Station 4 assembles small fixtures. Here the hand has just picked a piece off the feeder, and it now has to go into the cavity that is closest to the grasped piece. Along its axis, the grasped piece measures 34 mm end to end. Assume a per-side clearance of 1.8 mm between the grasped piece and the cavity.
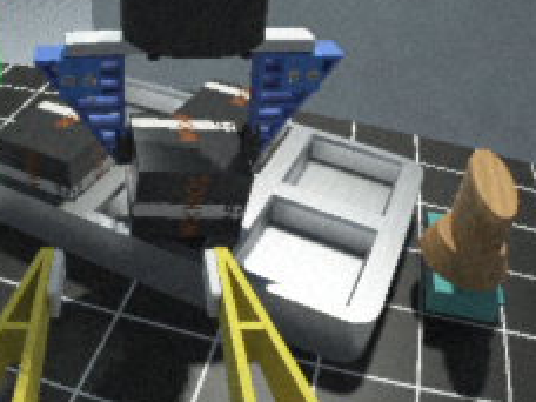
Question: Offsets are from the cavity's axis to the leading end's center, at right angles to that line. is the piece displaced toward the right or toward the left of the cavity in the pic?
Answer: toward the right
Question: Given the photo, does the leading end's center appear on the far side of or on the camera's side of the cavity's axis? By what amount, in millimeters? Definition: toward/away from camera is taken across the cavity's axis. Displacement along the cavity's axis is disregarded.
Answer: 7.1 mm to the camera's side
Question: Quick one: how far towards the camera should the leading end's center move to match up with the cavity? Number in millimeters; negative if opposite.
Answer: -7.1
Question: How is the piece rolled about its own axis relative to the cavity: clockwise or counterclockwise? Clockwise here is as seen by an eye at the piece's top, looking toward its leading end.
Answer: counterclockwise
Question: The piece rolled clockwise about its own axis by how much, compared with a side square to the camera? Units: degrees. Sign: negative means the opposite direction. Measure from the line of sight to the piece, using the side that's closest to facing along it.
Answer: -13.5
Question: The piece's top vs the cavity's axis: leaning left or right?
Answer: right
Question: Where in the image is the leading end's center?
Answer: (178, 203)
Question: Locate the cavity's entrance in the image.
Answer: (174, 198)
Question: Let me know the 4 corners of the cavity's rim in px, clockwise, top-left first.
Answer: (99, 209), (154, 157), (245, 187), (198, 247)
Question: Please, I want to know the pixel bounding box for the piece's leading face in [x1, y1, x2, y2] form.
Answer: [125, 172, 237, 237]
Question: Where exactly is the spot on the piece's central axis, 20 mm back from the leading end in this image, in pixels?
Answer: (184, 167)
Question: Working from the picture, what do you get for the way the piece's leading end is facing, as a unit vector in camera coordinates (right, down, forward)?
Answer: [-0.08, 0.78, 0.62]
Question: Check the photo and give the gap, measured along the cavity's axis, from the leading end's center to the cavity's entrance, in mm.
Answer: 2.6
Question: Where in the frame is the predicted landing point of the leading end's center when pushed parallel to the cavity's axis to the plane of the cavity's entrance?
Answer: (178, 207)
